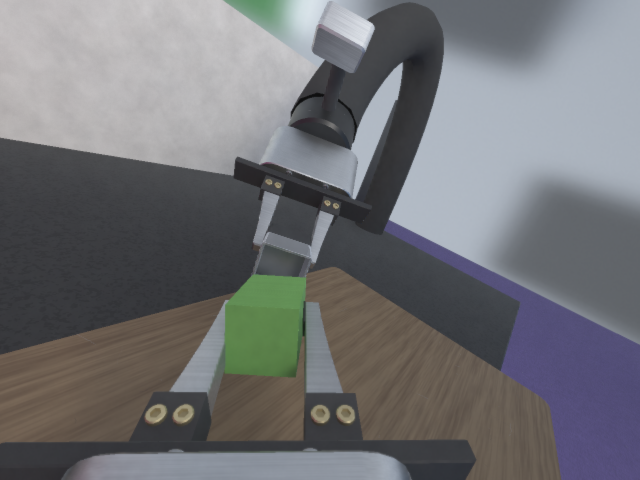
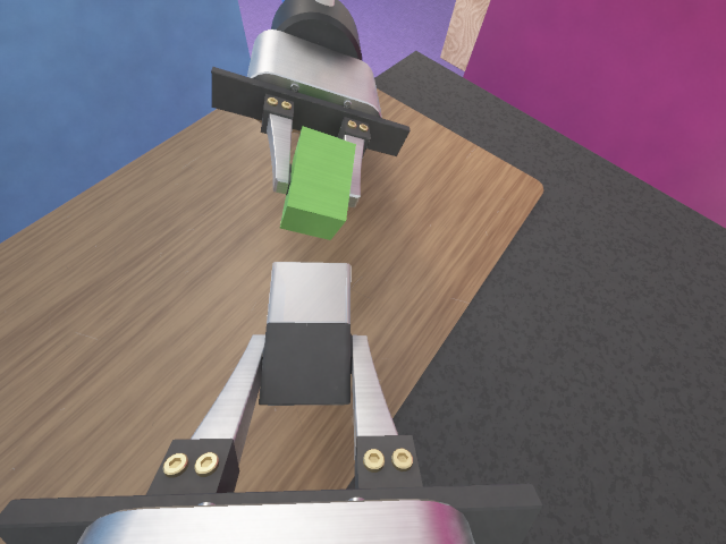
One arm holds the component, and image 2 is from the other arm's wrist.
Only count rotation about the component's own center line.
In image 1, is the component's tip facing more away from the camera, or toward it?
away
